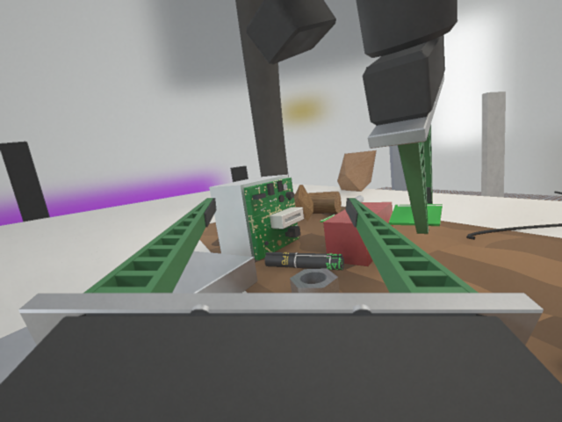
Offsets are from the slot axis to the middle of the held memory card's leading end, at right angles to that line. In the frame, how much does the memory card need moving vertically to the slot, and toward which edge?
5 mm, toward the bottom edge
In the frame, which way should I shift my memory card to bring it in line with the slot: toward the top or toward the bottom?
bottom
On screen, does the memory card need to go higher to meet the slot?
No
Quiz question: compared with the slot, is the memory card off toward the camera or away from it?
Away from it
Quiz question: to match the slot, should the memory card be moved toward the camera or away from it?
Toward it
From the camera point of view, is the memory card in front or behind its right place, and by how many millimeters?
Behind, 7 mm
